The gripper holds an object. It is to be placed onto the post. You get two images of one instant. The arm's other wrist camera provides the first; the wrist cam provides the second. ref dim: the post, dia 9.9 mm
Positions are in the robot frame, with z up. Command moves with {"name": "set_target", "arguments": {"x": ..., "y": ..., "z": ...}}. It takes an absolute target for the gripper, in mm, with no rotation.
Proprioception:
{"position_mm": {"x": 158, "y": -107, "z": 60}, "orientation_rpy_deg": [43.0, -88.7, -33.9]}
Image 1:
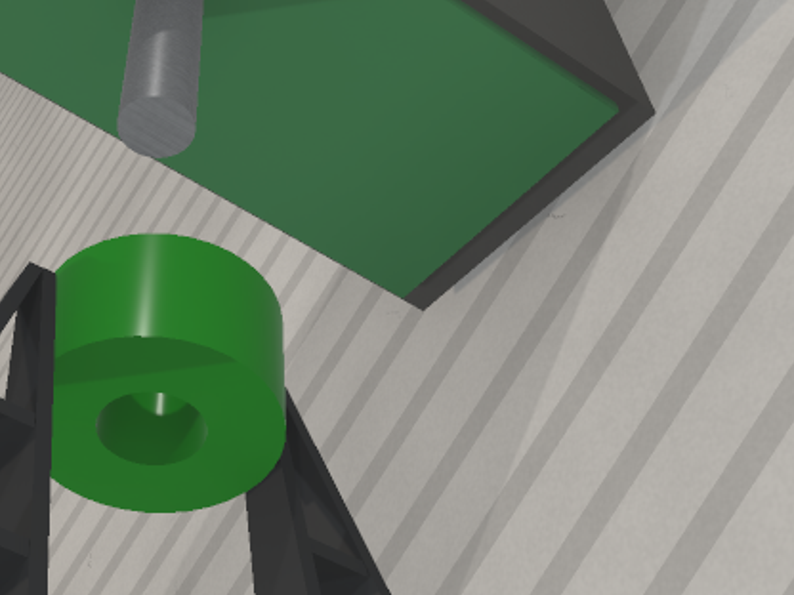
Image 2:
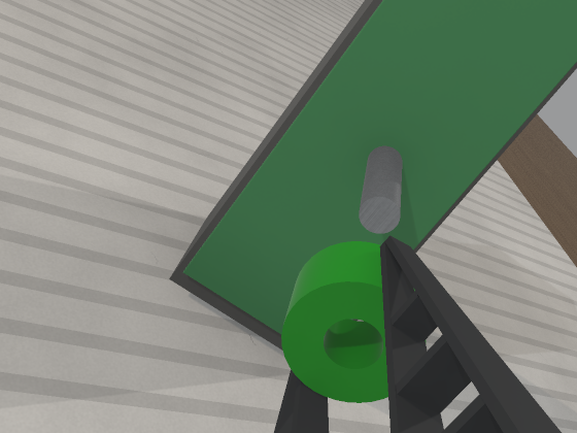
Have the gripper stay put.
{"name": "set_target", "arguments": {"x": 158, "y": -107, "z": 60}}
